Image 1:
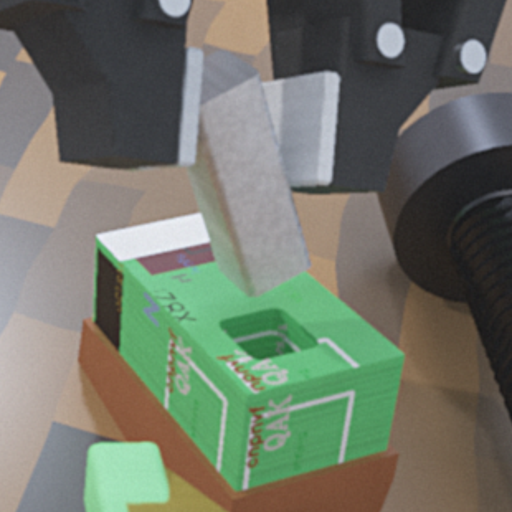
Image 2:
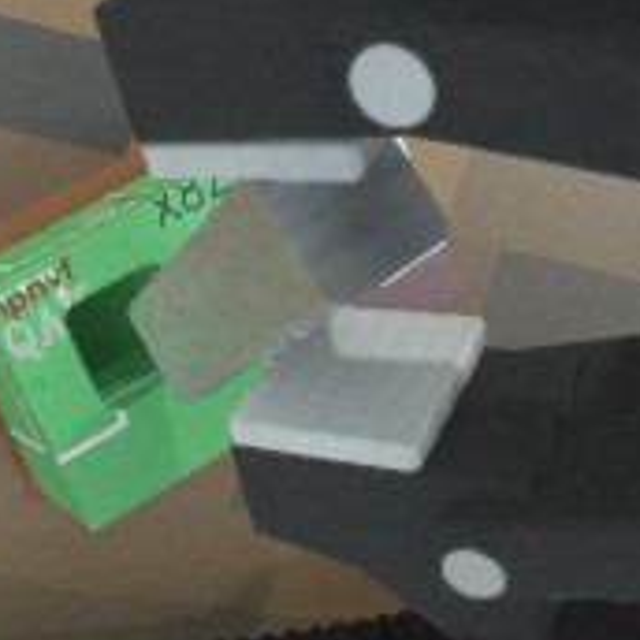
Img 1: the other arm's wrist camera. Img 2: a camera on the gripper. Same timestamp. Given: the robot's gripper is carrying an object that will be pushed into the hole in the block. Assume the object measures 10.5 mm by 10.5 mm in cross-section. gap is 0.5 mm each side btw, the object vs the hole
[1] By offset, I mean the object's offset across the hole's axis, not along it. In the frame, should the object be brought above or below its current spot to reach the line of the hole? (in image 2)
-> Below
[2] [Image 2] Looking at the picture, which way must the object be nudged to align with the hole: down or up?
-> Down
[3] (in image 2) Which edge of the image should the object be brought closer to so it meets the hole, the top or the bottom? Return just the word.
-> bottom
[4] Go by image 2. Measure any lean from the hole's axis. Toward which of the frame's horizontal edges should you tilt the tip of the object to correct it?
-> Toward the top edge
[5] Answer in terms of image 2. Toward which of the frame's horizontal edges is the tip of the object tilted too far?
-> Toward the bottom edge
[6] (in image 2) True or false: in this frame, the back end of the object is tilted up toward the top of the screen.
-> True
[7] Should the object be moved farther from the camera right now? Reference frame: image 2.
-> No
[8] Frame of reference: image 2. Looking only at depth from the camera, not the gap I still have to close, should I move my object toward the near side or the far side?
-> Toward the near side.
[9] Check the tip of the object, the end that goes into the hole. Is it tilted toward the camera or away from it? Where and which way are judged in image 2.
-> Away from it
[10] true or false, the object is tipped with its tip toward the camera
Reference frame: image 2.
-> false
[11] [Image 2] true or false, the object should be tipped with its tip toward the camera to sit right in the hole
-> true
